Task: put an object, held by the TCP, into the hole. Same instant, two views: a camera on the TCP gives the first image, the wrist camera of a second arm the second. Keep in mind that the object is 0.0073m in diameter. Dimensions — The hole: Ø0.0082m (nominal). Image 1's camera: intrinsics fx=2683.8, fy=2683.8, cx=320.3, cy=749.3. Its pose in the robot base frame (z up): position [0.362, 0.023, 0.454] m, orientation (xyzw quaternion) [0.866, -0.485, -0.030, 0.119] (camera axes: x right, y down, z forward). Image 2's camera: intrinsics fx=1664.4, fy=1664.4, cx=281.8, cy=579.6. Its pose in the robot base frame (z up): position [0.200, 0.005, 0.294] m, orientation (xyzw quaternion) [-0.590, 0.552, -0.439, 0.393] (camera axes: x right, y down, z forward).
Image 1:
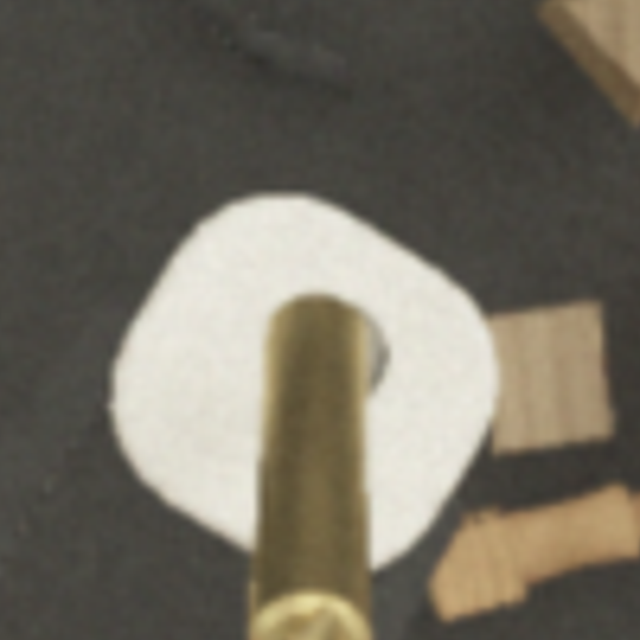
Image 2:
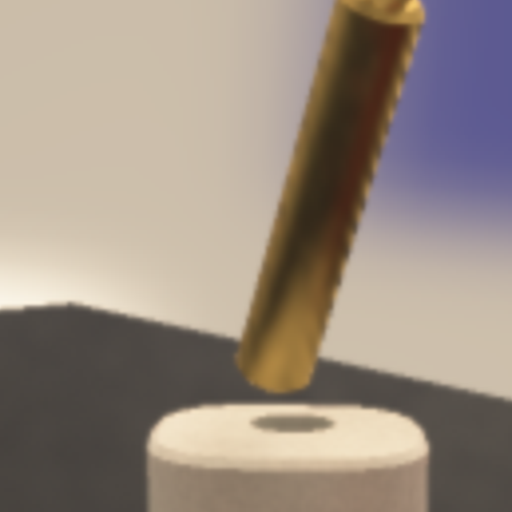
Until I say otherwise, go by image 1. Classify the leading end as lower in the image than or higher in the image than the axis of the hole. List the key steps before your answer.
Leading end at (316, 332), hole at (332, 355)
Gap along the axis ≈ 4.5 mm
Pushed straight in, it lands at (316, 329)
Its miss has a component of 26.1 px up in the image
Scale that way ≈ 14.08 px/mm
Offset = 26.1 / 14.08 = 1.9 mm
Answer: higher

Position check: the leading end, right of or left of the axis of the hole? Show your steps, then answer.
Leading end at (316, 332), hole at (332, 355)
Gap along the axis ≈ 4.5 mm
Pushed straight in, it lands at (316, 329)
Its miss has a component of 16.4 px left
Scale that way ≈ 13.93 px/mm
Offset = 16.4 / 13.93 = 1.2 mm
Answer: left

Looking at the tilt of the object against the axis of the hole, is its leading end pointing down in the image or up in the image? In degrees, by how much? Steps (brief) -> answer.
Leading end at (316, 332)
30 mm back along its center line: (310, 579)
If it were straight, that would be at (315, 353)
The difference has a component of 230.6 px down in the image
At about 16.63 px/mm, that's 230.6 / 16.63 = 13.9 mm
Its back end leans asin(13.9 / 30) = 28° that way, so its leading end points up in the image
Answer: up, 28°
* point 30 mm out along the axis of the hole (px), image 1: (334, 380)
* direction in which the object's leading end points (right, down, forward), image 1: [0.01, -0.63, 0.78]
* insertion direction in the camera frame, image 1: [0.00, -0.19, 0.98]
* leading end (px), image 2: (271, 373)
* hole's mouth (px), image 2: (292, 423)
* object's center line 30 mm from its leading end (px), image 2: (358, 81)
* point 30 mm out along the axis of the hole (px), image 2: (295, 91)
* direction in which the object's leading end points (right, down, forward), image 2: [-0.24, 0.72, 0.65]
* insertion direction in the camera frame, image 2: [-0.01, 0.95, 0.30]
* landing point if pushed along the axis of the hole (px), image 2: (271, 420)
